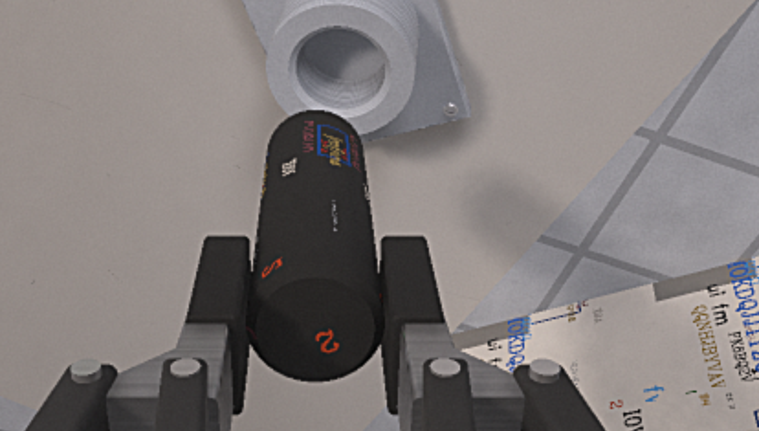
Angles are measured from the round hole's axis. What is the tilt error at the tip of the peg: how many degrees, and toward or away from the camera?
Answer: 15.9° away from the camera

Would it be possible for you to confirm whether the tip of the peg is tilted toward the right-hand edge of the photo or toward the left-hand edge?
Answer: It is tilted toward the left-hand edge.

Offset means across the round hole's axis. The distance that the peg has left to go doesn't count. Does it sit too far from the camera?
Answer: Yes.

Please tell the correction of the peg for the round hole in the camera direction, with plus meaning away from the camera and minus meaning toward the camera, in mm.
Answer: -1.1 mm

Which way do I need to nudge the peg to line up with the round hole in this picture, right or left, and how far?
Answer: Right, 1.9 mm

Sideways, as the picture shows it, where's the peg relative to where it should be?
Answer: Too far left
